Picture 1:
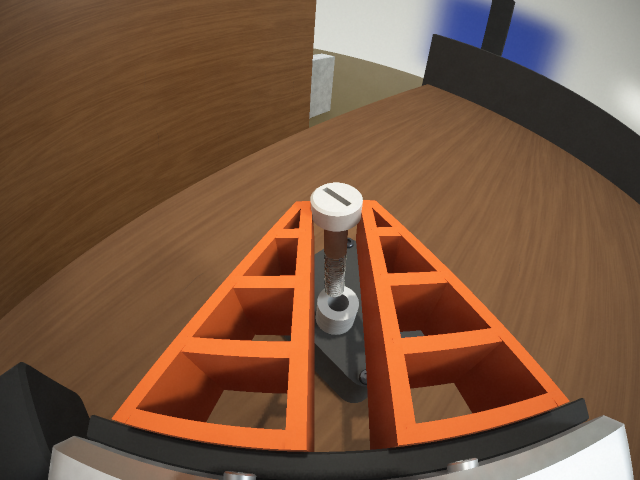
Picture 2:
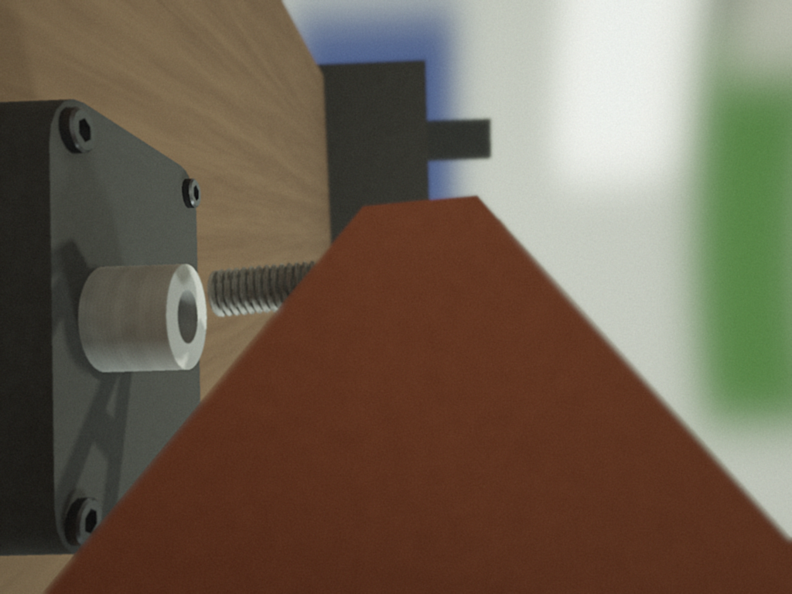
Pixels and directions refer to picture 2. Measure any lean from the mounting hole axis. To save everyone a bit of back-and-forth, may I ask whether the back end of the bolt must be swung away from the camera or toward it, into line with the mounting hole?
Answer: Away
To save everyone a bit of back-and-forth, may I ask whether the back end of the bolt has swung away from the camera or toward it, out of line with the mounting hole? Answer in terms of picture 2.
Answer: Toward
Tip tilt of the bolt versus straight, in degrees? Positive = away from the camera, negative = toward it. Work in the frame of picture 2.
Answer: +4°
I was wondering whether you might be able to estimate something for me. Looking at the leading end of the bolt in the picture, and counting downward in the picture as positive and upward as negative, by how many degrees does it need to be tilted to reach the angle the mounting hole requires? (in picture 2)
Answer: -3°
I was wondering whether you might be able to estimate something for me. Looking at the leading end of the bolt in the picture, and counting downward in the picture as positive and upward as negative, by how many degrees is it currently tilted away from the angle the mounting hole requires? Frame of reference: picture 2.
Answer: +3°
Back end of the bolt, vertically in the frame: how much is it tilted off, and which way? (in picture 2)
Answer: 3°, up
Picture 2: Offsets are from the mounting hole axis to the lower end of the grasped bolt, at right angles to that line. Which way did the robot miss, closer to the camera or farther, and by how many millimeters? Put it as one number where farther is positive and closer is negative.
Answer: +0.7 mm
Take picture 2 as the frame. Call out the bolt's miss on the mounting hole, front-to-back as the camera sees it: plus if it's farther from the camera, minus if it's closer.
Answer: +0.7 mm
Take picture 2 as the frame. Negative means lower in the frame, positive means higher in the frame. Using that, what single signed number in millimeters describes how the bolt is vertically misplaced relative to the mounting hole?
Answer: +3.7 mm
